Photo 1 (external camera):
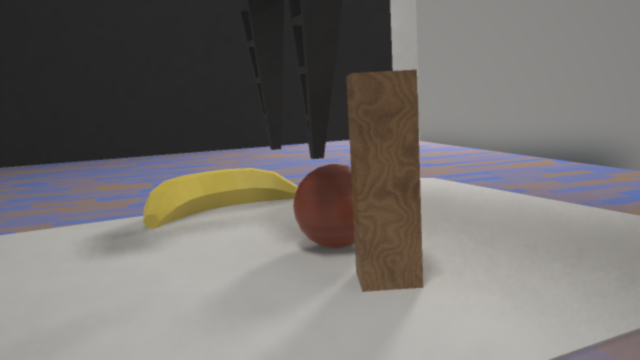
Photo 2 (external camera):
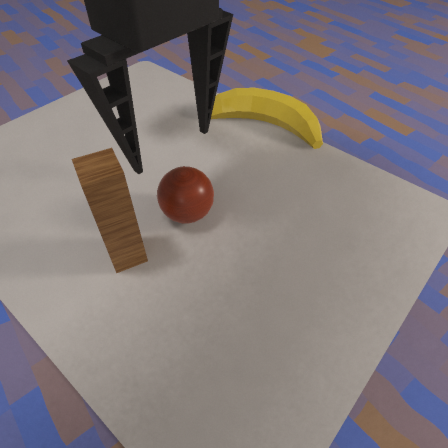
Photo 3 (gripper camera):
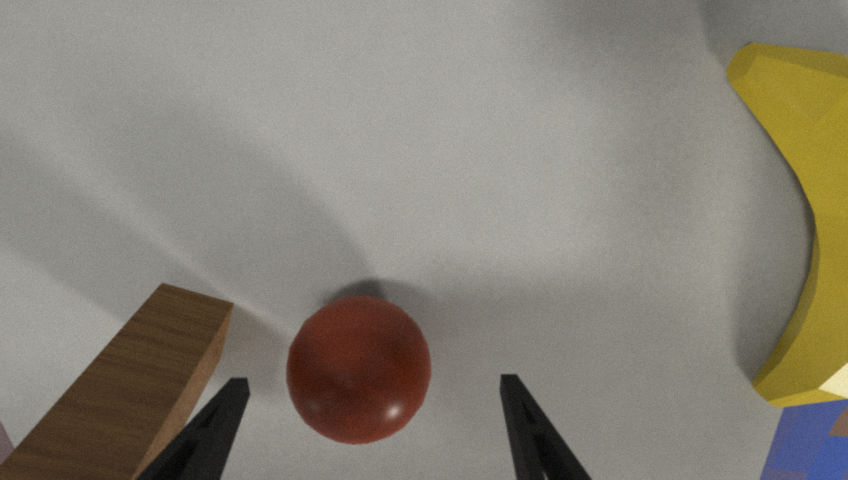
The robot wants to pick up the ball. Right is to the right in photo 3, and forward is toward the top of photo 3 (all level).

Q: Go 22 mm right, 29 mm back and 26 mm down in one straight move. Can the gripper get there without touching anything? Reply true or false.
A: false
